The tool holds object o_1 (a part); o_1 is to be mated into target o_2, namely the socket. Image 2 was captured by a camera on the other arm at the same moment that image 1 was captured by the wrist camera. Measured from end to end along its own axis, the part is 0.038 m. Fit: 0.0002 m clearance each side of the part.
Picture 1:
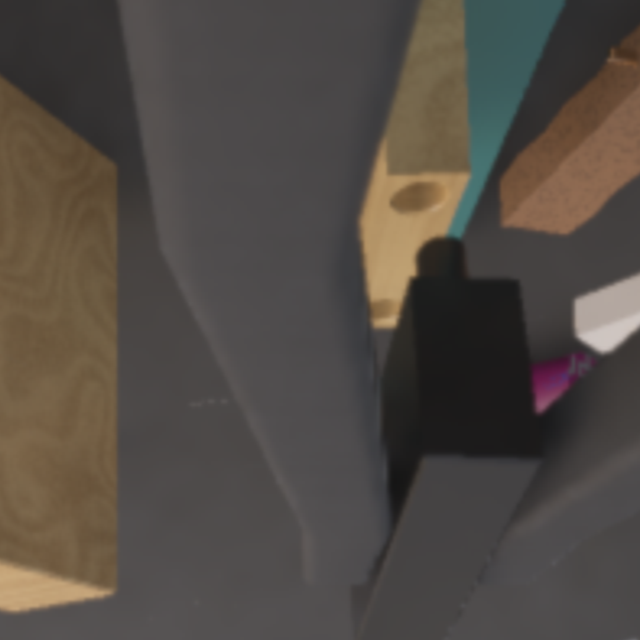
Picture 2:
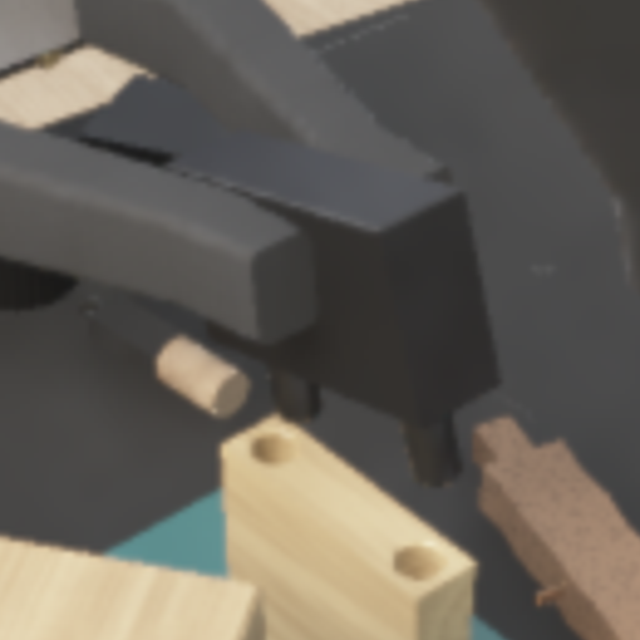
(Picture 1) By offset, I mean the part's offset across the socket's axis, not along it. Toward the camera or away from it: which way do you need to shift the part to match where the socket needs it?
Toward
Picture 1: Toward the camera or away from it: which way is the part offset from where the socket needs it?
Away
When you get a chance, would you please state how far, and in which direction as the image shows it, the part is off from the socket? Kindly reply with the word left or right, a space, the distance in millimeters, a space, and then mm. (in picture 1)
right 1.8 mm
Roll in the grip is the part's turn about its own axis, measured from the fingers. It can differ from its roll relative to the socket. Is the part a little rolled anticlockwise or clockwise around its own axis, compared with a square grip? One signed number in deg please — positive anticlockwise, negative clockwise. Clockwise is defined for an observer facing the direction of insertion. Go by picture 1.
0
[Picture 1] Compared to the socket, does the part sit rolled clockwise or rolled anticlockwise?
clockwise
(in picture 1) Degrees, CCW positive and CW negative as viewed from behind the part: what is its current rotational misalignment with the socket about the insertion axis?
-2°
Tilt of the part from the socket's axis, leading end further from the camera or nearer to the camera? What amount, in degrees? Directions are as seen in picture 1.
further, 17°
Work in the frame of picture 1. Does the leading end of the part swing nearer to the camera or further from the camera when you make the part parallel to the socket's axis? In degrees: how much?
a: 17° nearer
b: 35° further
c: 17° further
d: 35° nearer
a
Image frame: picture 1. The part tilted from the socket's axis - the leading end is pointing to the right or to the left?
left
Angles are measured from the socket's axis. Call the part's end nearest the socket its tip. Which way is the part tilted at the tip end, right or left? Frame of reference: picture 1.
Left
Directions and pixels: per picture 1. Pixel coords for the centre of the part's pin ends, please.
[414, 333]
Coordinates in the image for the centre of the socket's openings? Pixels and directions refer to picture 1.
[398, 260]
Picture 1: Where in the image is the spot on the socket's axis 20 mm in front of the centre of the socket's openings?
[403, 399]
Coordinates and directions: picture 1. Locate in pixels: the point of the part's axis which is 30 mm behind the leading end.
[429, 517]
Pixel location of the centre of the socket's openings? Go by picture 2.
[344, 502]
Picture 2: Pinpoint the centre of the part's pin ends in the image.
[367, 444]
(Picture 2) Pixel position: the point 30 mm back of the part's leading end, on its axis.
[318, 232]
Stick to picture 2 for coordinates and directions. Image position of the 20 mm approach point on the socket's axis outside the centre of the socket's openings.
[345, 383]
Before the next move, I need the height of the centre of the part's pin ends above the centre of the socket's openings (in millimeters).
9.8 mm
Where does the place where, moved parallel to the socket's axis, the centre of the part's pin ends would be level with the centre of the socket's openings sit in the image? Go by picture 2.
[366, 501]
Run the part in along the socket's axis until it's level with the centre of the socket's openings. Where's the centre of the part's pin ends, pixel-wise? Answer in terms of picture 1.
[412, 267]
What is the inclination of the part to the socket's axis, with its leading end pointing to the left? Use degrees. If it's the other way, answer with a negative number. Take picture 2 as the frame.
-12
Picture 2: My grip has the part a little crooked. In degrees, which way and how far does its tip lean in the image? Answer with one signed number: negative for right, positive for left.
-12°
